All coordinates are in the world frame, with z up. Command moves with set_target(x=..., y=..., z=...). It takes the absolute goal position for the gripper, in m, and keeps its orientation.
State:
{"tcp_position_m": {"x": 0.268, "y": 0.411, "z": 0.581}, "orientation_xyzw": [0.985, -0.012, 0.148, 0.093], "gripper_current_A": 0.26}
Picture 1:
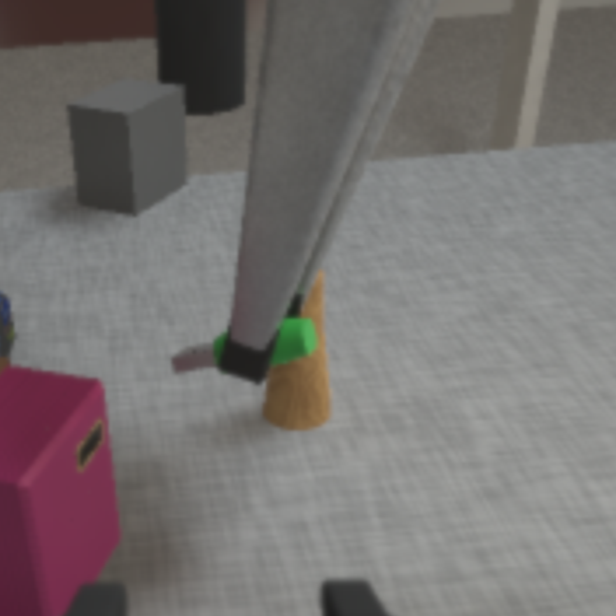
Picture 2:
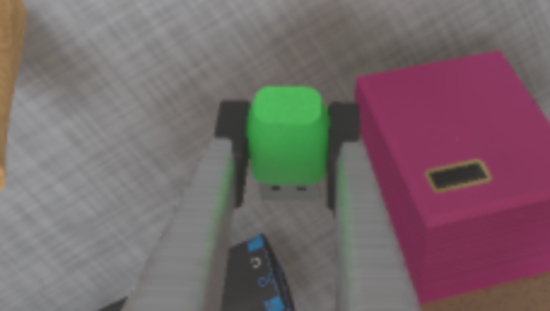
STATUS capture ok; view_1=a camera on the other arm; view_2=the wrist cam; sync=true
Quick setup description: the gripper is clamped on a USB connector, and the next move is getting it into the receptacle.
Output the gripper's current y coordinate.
0.411
